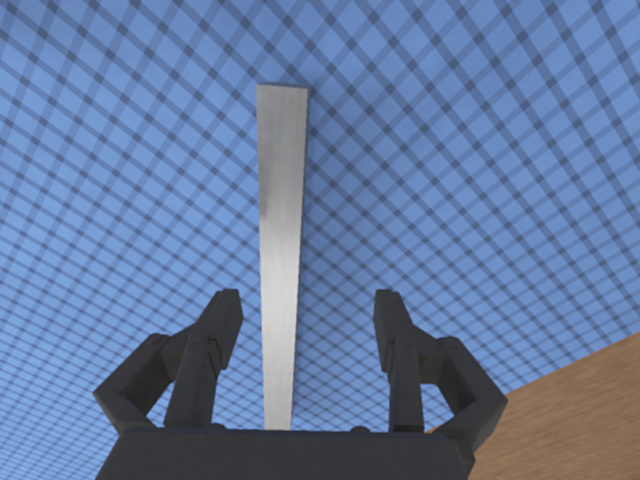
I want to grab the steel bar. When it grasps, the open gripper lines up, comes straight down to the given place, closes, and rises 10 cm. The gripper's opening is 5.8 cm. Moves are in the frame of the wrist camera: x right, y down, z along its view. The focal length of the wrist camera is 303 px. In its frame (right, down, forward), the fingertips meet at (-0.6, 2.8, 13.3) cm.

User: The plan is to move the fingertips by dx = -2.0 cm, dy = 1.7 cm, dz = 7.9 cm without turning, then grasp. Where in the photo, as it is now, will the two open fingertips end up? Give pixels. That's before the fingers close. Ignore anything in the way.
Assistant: (242, 304) and (324, 305)

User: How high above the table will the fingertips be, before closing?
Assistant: 0.6 cm

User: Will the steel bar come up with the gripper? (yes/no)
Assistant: yes
